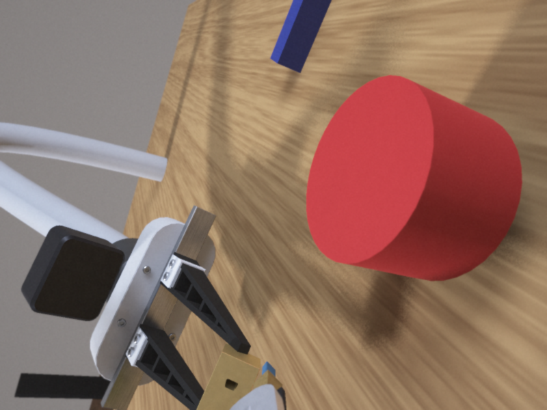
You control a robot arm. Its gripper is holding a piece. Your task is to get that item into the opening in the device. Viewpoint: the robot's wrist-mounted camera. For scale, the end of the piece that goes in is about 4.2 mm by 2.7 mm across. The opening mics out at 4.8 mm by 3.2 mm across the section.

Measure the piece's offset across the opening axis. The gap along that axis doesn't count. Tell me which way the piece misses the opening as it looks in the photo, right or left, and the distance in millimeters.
Right, 14 millimeters
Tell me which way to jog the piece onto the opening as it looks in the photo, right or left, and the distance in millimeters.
Left, 14 millimeters
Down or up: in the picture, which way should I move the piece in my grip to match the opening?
down
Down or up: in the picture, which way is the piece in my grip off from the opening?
up
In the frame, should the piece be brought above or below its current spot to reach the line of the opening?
Below
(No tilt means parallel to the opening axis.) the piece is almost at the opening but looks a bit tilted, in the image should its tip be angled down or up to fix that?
its tip should be angled down.
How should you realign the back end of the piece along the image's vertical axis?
Tilt it up
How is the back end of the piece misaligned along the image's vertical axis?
Tilted down
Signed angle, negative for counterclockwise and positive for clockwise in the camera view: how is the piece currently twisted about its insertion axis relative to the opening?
23°
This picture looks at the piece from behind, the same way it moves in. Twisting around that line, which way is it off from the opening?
Clockwise.
